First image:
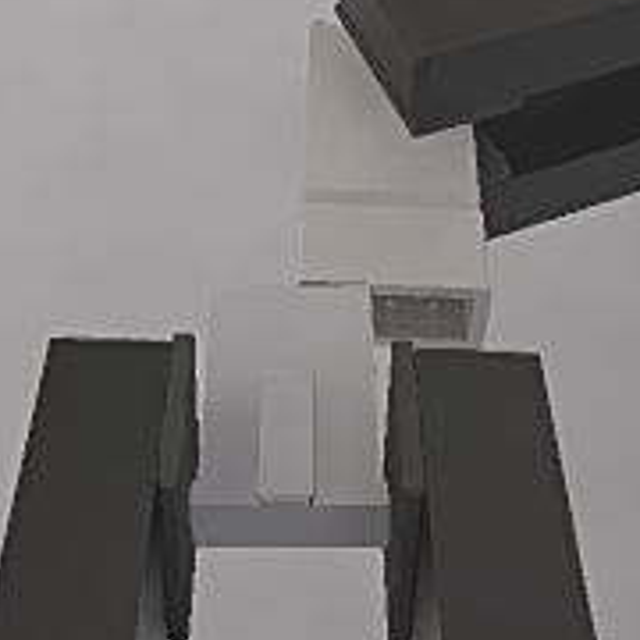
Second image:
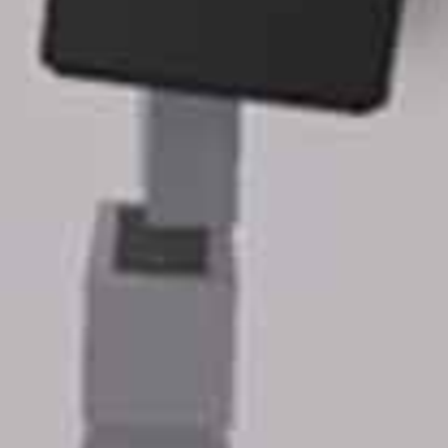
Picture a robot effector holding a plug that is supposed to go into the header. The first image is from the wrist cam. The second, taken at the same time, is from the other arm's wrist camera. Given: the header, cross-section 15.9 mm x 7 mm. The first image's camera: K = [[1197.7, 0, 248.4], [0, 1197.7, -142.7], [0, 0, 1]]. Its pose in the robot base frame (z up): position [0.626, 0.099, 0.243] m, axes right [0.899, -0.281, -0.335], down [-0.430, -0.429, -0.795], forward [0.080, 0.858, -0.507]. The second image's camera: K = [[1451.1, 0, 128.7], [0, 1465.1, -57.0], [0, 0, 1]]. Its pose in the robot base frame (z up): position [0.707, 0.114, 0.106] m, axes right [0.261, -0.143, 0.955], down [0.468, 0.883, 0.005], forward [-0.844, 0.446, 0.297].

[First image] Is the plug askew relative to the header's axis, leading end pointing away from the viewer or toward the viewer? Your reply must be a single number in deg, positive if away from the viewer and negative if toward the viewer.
-1
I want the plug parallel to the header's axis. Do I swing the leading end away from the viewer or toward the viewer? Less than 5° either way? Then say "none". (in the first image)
none
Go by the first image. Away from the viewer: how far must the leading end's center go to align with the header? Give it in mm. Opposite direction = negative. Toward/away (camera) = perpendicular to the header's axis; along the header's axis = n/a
2.0
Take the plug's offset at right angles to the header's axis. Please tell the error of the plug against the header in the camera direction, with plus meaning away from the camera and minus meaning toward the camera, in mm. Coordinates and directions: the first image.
-2.0 mm
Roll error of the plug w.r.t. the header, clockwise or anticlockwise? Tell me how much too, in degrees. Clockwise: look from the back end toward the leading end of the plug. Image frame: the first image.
anticlockwise, 5°
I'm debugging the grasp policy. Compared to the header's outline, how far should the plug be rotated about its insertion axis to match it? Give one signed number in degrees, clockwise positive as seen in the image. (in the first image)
5°
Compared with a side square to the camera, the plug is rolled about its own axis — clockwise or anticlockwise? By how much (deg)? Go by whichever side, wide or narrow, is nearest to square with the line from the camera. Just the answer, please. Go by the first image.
anticlockwise, 5°
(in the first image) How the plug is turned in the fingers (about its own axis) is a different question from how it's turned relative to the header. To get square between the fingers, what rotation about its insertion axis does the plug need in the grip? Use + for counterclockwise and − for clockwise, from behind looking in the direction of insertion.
-5°
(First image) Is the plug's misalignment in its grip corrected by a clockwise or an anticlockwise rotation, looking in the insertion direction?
Clockwise
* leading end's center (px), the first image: (293, 304)
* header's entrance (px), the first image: (391, 316)
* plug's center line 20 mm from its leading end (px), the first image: (290, 508)
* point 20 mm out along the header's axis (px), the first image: (400, 518)
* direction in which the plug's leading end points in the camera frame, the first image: [0.04, -0.58, 0.81]
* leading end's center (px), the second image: (184, 195)
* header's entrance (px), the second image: (162, 238)
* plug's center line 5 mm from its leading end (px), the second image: (185, 133)
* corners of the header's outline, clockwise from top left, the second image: (118, 205), (208, 208), (213, 277), (109, 274)
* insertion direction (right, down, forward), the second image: [-0.03, 0.99, 0.11]
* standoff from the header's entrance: 0.3 mm
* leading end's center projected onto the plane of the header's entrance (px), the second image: (184, 200)
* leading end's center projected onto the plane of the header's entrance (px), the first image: (293, 301)
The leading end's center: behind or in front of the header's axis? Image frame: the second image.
behind
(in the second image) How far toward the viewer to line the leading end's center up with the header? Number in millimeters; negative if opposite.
10.0
